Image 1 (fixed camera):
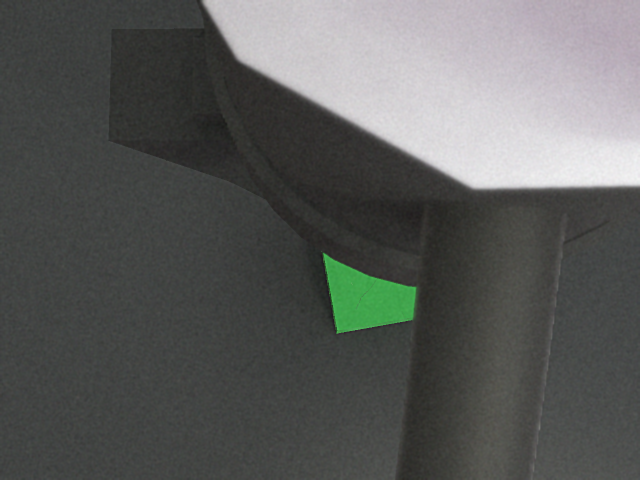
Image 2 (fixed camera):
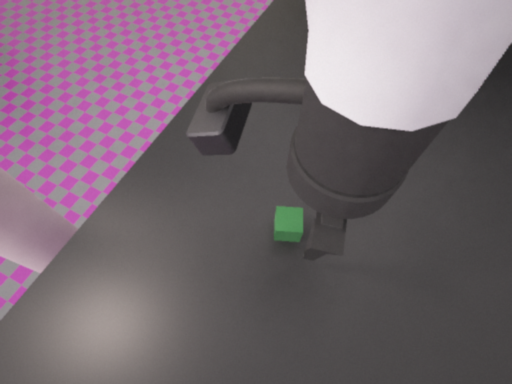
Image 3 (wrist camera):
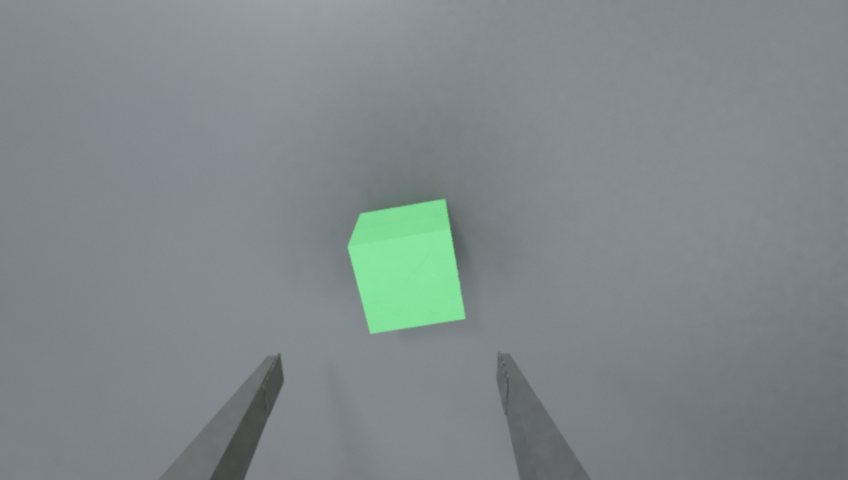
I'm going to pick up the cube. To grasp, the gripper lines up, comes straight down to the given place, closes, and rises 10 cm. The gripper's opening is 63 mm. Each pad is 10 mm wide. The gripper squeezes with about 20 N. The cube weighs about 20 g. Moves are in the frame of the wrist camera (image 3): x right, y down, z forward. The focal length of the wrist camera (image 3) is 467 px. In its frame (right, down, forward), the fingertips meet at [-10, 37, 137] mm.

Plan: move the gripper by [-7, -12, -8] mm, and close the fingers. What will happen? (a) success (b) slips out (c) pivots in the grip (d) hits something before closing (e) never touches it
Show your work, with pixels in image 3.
Open fingertips: [247, 330] and [475, 328]
Their height above the table: 35 mm
Way in: clear.
Between the pads: nothing. They close 7 mm short of it.
Answer: e
